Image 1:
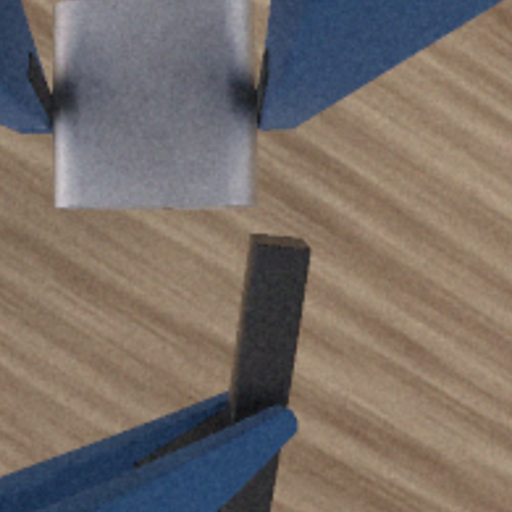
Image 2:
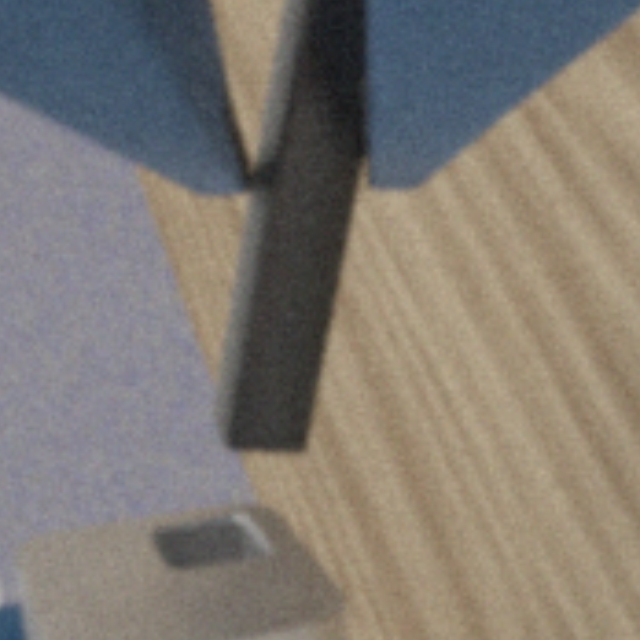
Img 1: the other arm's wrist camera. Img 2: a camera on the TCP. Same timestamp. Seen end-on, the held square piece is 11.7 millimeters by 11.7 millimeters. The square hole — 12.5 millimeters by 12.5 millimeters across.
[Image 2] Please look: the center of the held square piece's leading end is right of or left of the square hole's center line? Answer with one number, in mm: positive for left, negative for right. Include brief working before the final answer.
Tip at (257, 434), square hole at (208, 541)
Gap along the axis ≈ 6.8 mm
Pushed straight in, it lands at (260, 479)
Its miss has a component of 55.8 px right
Scale that way ≈ 7.53 px/mm
Offset = 55.8 / 7.53 = 7.4 mm
Answer: -7.4

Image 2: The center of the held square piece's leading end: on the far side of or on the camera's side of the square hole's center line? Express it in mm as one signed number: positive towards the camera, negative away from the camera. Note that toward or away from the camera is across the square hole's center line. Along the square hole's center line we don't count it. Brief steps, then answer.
Image 2: tip at (257, 434), square hole at (208, 541)
Image 1: tip at (280, 240), square hole at (198, 207)
Let g be the gap along the axis, d the offset away from image 2's camera, and s the offset to the right in image 2
s ≈ 7.4 mm
In image 2 it looks 14.2 mm out along the axis: 0.9 g + 0.43 d - 0.01 s = 14.2
In image 1 it looks 16.6 mm across the axis (right is positive): 0.97 d - 0.25 s = 16.6
Solving: g = 6.8 mm, d = 19.0 mm
Answer: -19.0

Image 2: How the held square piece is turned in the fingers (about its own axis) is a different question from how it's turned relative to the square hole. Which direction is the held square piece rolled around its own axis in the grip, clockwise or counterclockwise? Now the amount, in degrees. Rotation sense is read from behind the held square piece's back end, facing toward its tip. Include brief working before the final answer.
Across its tip, its midline runs from (216, 432) to (298, 436)
Square in the fingers, that would run from (216, 427) to (299, 442)
So it's rolled about 17° counterclockwise
Answer: 17 deg counterclockwise

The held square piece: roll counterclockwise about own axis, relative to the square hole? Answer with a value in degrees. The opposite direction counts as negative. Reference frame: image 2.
-3

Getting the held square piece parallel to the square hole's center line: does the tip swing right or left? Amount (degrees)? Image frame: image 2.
12 deg right

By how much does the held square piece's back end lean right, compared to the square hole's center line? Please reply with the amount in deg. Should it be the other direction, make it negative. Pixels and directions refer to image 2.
12

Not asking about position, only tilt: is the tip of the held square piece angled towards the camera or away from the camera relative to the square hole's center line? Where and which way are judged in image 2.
Away

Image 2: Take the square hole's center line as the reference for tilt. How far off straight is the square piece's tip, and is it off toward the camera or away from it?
5°, away from the camera

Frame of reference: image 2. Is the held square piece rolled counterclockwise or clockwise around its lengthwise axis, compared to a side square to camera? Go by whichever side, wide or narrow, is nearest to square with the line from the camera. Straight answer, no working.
Counterclockwise
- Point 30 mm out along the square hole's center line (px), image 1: (200, 363)
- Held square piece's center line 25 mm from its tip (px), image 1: (263, 356)
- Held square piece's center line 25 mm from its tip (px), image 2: (289, 265)
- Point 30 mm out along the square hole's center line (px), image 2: (192, 314)
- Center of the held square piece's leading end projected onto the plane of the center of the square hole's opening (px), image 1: (279, 207)

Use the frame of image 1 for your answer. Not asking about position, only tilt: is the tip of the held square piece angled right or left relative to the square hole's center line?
Right

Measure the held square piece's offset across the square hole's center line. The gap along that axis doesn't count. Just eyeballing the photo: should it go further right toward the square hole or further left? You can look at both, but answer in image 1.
It should go further left.

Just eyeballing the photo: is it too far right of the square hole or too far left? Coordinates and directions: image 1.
It's too far right.
